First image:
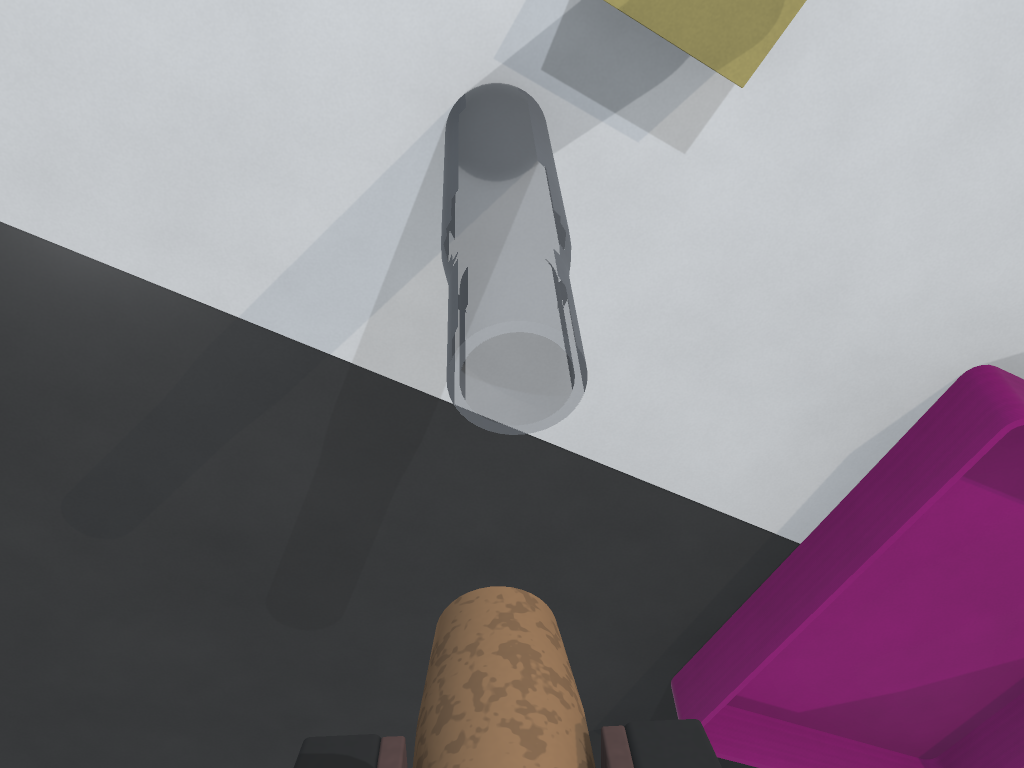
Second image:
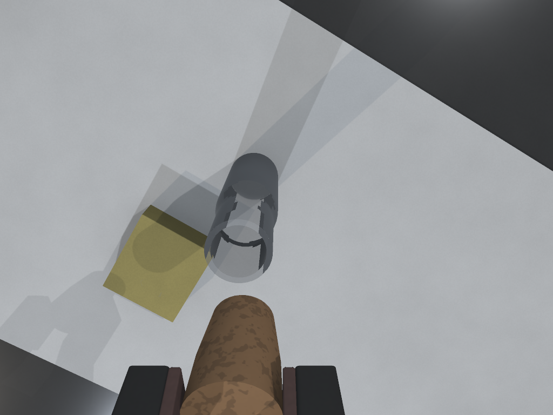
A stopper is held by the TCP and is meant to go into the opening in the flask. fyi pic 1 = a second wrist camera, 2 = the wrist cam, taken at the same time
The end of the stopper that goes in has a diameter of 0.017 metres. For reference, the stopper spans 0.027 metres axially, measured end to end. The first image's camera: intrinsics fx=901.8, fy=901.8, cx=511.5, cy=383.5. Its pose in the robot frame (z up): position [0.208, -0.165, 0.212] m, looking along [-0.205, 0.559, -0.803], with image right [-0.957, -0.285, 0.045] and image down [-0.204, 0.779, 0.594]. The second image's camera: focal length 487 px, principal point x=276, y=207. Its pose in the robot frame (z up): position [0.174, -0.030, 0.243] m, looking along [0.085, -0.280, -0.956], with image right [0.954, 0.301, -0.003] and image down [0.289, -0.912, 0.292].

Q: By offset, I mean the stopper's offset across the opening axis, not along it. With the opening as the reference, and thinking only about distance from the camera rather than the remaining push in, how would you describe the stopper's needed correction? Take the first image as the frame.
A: Closer to the camera
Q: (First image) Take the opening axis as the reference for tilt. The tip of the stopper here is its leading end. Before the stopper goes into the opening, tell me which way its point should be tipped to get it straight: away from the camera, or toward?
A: Toward
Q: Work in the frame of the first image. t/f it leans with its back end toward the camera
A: true
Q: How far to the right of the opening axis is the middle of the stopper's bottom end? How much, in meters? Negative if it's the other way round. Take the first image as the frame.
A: -0.0047
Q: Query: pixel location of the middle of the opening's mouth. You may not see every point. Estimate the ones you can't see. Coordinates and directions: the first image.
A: x=517, y=380
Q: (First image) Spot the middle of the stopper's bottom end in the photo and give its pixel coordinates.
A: x=496, y=633
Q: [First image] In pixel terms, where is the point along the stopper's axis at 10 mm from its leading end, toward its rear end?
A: x=500, y=702
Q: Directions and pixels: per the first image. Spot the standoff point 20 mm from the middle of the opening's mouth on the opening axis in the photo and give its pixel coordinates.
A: x=524, y=468
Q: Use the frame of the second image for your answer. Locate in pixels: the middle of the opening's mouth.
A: x=238, y=251
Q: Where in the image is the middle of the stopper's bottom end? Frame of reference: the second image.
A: x=243, y=320
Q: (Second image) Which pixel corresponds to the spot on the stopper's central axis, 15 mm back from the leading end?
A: x=237, y=370
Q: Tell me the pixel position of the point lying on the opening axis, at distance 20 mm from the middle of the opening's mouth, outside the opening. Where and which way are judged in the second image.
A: x=232, y=279
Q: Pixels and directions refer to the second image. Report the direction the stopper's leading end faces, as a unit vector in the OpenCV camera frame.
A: [0.01, -0.43, 0.90]
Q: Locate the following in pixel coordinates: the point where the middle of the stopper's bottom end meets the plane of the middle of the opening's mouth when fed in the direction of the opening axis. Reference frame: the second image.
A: x=253, y=245
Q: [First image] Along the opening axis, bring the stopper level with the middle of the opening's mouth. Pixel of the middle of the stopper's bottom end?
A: x=487, y=392
